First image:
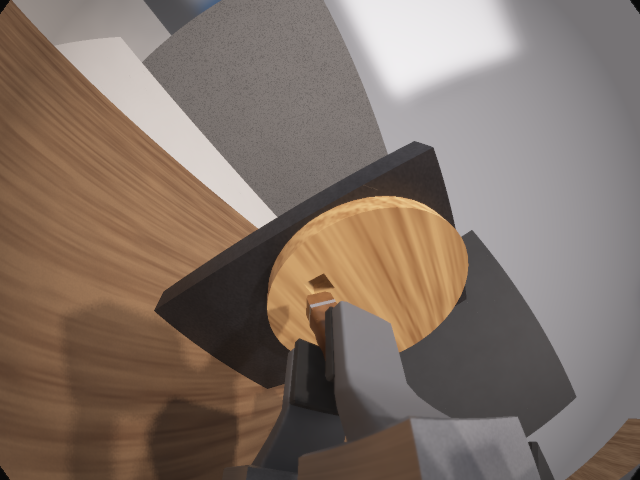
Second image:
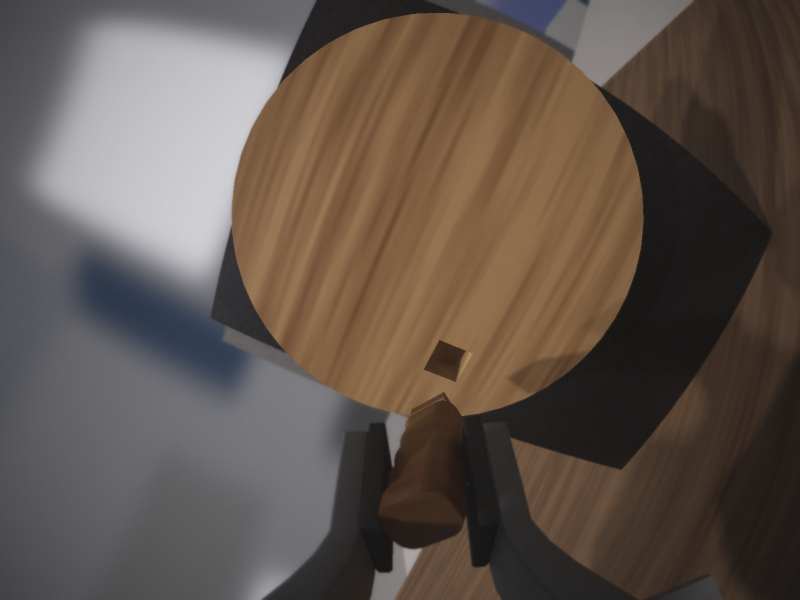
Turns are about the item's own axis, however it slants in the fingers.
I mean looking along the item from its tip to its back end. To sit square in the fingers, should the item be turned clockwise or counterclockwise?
Counterclockwise
